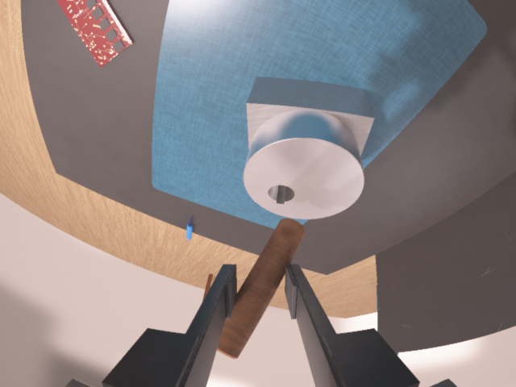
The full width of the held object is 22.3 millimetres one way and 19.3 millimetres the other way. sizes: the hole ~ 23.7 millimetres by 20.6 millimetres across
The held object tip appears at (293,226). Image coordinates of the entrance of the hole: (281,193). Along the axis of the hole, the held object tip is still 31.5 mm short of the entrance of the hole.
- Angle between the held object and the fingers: 58°

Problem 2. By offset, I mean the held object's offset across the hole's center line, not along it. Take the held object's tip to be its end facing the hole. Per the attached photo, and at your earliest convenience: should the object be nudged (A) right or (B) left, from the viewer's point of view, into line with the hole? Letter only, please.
B

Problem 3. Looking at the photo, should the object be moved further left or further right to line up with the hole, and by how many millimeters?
Further left, 10.6 mm

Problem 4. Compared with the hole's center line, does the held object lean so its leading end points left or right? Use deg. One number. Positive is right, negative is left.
20

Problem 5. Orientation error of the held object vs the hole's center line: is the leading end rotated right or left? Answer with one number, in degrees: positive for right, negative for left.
20
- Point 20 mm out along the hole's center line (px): (278,215)
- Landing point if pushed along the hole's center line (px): (295,189)
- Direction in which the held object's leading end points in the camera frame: [0.47, -0.70, 0.53]

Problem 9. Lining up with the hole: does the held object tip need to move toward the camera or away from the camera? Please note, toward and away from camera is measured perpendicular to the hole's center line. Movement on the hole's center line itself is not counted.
Away

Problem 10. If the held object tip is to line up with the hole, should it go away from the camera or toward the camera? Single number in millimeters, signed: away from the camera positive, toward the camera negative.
6.3
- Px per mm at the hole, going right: 1.3
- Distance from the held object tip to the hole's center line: 12.3 mm
